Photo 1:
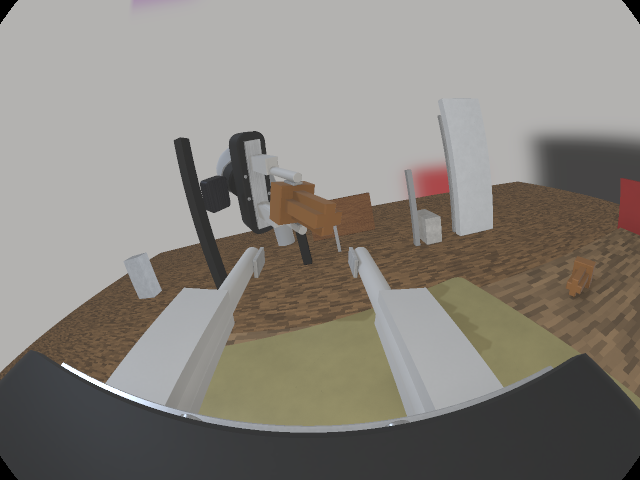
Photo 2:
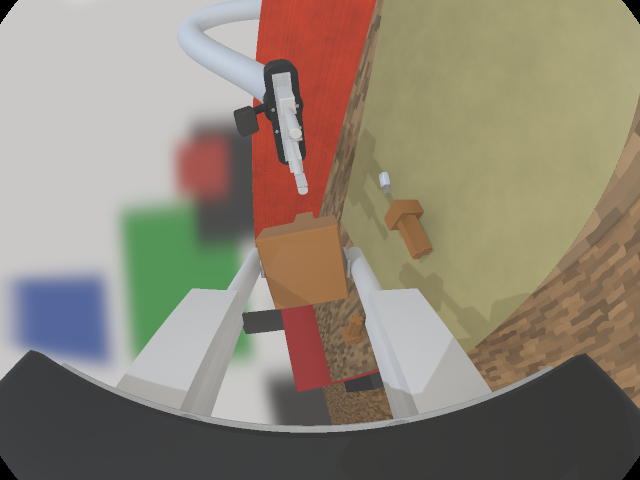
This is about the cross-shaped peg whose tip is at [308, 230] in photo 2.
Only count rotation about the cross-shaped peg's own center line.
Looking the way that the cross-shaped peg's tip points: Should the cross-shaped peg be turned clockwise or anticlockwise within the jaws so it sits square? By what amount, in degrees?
Clockwise, 11°

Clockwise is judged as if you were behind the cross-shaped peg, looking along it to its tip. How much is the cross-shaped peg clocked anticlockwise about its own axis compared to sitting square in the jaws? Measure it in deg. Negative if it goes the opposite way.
11

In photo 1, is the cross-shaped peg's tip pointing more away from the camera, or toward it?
Toward
